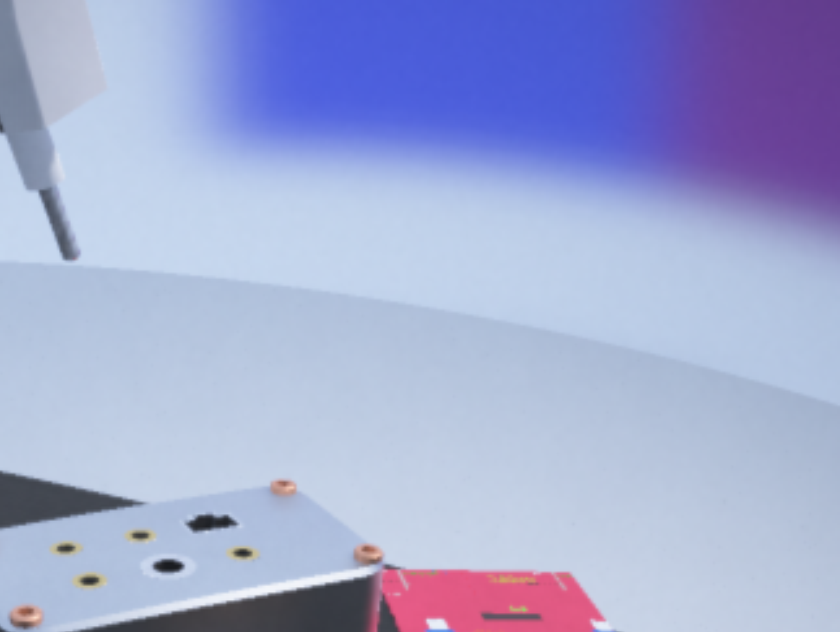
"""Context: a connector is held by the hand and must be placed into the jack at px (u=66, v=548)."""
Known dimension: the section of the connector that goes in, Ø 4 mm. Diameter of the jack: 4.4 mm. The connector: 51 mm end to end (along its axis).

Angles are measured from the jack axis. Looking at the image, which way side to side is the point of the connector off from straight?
Right
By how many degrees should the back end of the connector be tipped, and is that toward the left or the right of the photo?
14.7°, toward the right.
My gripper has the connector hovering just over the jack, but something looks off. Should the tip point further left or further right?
Further left.
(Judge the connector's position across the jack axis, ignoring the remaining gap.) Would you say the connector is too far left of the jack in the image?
No
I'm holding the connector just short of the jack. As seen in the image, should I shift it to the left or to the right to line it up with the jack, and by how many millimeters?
To the left, 5 mm
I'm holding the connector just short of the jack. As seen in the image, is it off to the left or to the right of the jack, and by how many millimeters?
To the right, 5 mm
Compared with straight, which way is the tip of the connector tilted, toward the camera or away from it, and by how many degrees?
Away from the camera, 13.1°
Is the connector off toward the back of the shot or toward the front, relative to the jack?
Toward the back
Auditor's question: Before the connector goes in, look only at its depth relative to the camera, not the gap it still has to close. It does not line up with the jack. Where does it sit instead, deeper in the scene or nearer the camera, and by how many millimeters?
Deeper in the scene, 6 mm
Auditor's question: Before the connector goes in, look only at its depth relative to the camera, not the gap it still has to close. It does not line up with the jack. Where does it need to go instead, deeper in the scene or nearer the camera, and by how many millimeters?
Nearer the camera, 6 mm
